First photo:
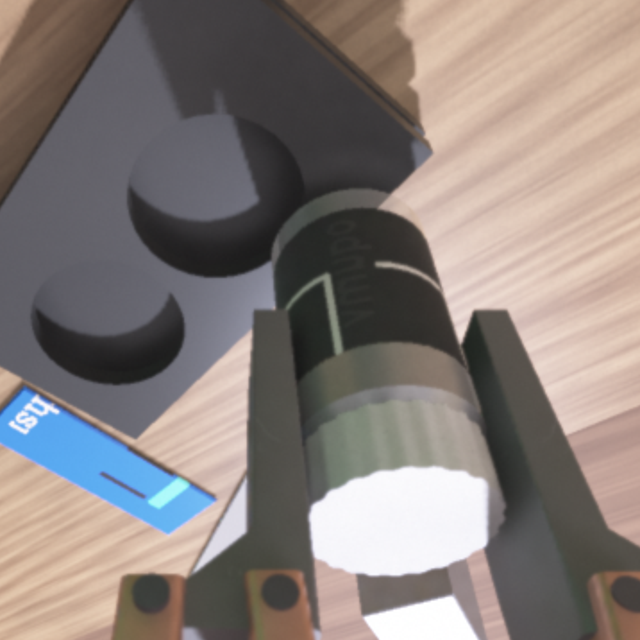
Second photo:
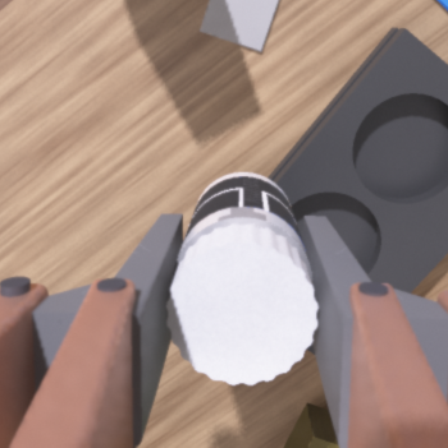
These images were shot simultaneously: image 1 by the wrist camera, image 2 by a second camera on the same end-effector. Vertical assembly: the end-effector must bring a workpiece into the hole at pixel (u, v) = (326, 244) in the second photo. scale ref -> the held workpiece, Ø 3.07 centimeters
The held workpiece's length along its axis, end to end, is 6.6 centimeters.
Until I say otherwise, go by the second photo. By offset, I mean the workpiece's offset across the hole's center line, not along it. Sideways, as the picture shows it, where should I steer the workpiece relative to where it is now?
Further right
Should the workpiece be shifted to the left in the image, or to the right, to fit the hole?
It should be shifted to the right.
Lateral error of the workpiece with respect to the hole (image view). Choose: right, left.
Left
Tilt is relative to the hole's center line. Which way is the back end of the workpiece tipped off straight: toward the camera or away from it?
The back end is tipped toward the camera.
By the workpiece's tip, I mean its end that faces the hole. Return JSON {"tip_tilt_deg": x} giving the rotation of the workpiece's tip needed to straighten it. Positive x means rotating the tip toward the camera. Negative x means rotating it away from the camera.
{"tip_tilt_deg": 6}
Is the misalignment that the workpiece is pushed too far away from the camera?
No
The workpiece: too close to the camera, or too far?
Too close
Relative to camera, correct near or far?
Far
